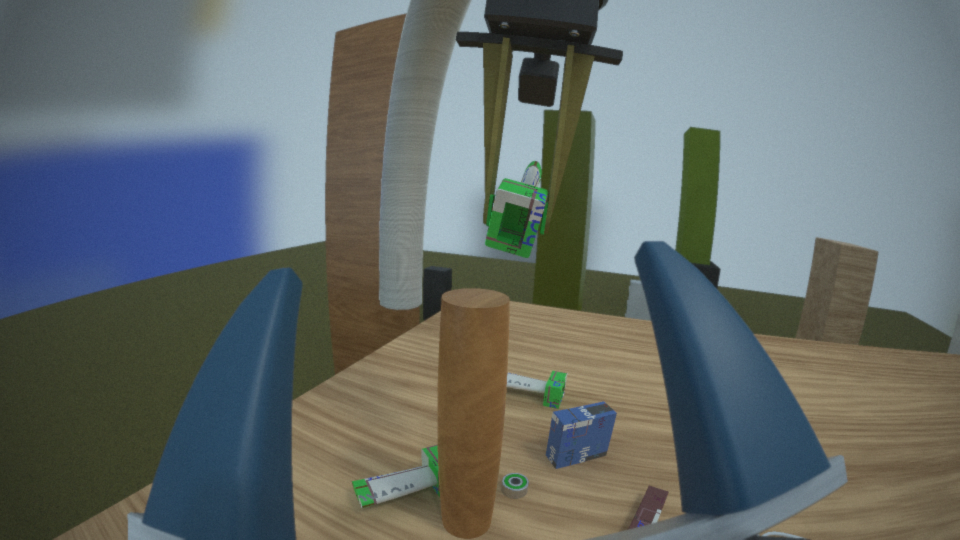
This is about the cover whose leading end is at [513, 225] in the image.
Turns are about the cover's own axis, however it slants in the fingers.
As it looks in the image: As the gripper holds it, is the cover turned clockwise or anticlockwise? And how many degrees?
Clockwise, 6.8 degrees
